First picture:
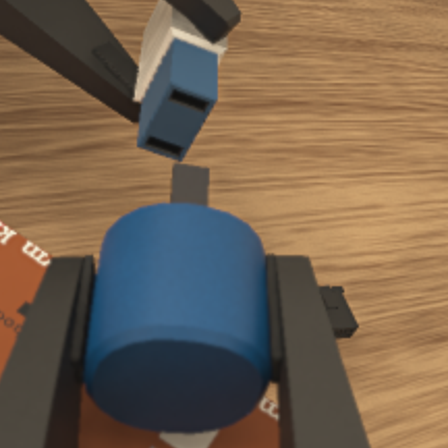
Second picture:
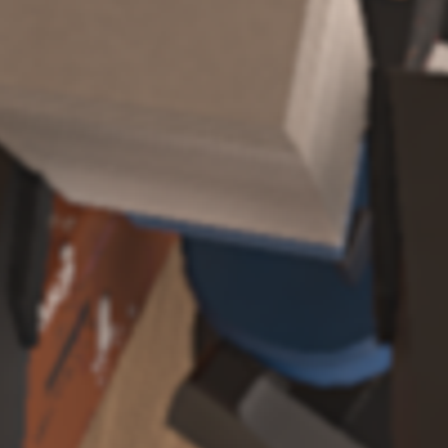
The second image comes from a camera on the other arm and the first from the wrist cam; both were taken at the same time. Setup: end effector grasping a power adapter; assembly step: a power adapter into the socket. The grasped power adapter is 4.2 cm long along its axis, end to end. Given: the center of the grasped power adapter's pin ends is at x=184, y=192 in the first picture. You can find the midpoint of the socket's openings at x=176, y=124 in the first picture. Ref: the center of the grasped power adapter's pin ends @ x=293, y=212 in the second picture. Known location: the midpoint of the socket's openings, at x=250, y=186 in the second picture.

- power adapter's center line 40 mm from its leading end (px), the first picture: x=176, y=377
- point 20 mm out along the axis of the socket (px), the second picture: x=275, y=226
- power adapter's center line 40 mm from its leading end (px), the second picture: x=321, y=270
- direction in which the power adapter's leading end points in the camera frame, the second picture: [-0.05, -0.17, -0.98]
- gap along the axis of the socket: 21.3 mm
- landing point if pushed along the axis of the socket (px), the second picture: x=270, y=168
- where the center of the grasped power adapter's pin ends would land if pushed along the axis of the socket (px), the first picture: x=187, y=122
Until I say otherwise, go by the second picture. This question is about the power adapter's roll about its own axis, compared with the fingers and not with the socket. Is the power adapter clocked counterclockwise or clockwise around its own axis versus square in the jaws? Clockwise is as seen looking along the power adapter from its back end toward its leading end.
clockwise
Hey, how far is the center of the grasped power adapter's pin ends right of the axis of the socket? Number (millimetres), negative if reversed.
1.7
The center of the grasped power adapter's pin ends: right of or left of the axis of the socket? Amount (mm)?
right, 1.7 mm
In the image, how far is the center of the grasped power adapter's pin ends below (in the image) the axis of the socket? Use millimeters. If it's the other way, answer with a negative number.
-1.6
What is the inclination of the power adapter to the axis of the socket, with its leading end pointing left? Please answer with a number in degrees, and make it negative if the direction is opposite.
-0.6
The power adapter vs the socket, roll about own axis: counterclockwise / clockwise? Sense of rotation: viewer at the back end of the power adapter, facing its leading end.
counterclockwise
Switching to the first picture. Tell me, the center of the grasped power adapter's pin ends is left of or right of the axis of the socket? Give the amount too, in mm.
right, 2.3 mm
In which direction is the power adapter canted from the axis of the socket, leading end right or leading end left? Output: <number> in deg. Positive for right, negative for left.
0.2
